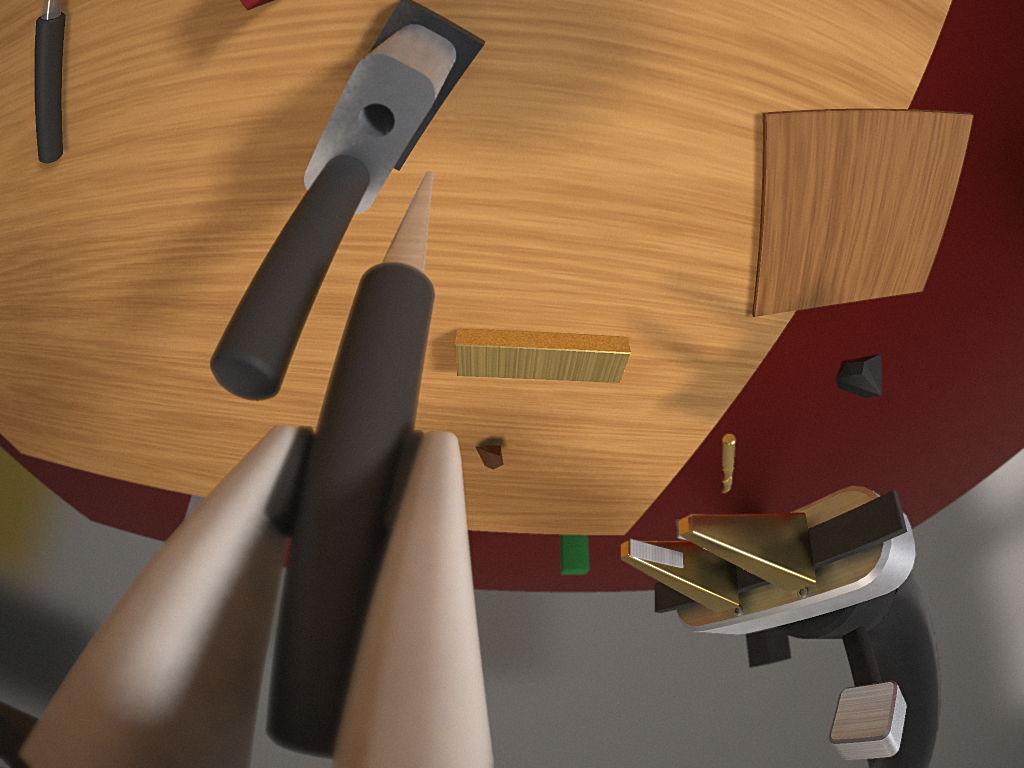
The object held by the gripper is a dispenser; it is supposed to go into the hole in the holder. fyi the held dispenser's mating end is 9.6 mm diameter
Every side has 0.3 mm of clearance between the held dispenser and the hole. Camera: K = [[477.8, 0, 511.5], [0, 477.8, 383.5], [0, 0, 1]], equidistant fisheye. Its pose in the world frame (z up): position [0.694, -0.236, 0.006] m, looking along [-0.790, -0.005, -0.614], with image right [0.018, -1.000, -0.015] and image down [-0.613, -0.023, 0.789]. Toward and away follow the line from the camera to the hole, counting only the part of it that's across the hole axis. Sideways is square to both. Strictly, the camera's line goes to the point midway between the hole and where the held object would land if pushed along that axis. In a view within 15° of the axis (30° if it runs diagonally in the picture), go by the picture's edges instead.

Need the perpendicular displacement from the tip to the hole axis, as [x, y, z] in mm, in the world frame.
[11.4, 15.6, 0.0]

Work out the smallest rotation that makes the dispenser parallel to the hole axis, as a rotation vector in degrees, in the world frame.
[0, 2, 0]

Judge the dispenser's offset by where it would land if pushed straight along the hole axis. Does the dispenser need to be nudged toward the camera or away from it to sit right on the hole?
Toward it

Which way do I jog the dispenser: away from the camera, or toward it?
toward

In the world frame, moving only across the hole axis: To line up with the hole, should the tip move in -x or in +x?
+x

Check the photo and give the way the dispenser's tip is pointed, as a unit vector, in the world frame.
[0.03, 0.00, -1.00]

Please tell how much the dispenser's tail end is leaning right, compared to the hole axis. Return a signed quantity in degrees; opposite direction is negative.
1

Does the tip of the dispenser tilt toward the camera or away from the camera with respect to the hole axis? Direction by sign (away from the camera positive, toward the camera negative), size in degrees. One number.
-1

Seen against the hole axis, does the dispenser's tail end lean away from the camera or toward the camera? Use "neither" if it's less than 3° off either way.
neither
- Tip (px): (429, 173)
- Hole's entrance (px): (376, 120)
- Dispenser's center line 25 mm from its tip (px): (413, 229)
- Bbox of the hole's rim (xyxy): [358, 103, 394, 136]
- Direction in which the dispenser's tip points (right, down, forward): [0.01, -0.81, 0.59]
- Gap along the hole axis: 12 mm
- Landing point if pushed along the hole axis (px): (436, 154)
